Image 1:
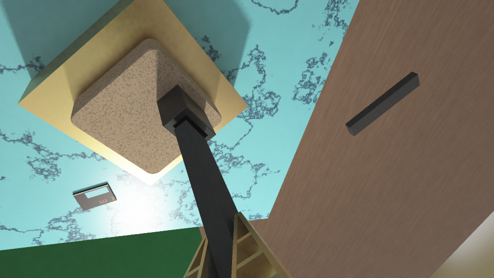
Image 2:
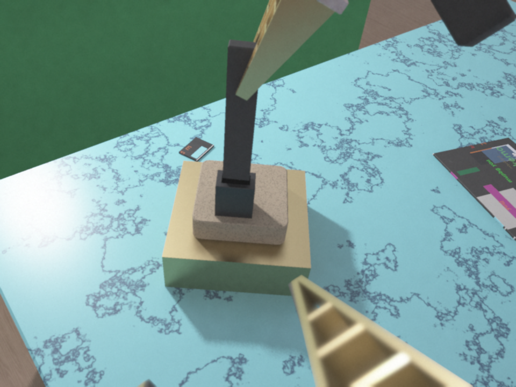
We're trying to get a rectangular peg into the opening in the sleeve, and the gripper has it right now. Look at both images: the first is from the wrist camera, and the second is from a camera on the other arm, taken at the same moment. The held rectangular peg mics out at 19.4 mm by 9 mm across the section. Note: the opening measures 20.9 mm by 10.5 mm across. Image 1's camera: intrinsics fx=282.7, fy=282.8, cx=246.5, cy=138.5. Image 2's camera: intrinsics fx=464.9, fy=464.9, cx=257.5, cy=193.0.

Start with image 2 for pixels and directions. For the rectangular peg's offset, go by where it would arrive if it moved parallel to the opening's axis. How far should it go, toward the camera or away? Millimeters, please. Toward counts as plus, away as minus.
+1 mm
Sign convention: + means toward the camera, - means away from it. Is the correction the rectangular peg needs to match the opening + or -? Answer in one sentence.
The correction is +.
